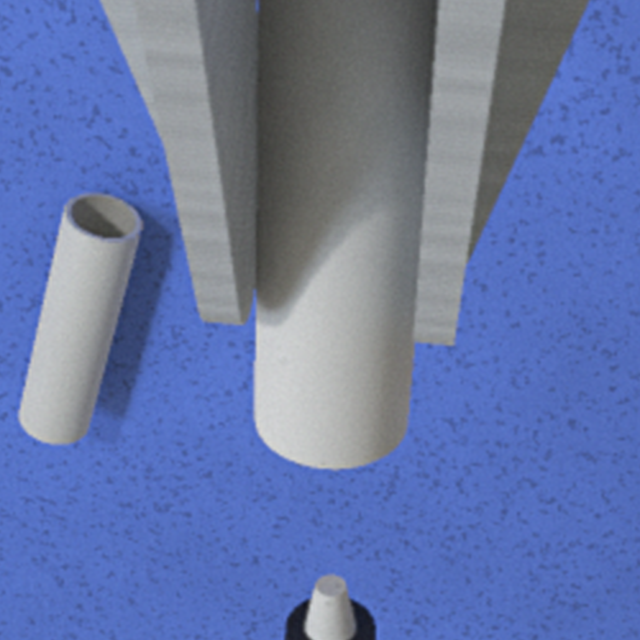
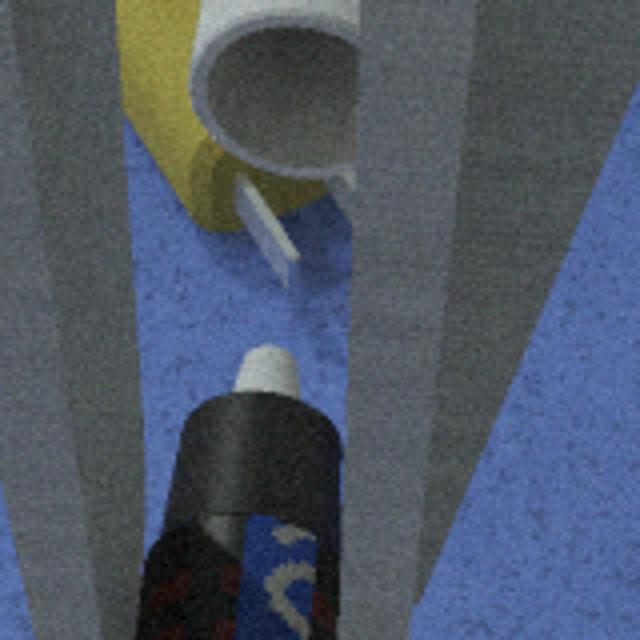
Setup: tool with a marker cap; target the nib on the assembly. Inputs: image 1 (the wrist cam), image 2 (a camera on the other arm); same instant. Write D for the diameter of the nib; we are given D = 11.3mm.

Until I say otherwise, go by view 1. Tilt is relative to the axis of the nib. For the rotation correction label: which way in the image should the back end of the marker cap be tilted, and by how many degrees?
Left, 2°

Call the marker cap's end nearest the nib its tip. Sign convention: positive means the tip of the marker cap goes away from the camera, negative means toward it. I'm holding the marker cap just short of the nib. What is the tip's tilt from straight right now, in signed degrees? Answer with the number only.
2

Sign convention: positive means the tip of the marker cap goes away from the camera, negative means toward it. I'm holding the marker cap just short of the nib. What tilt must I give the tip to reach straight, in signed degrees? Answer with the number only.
-2

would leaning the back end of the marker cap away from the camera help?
yes
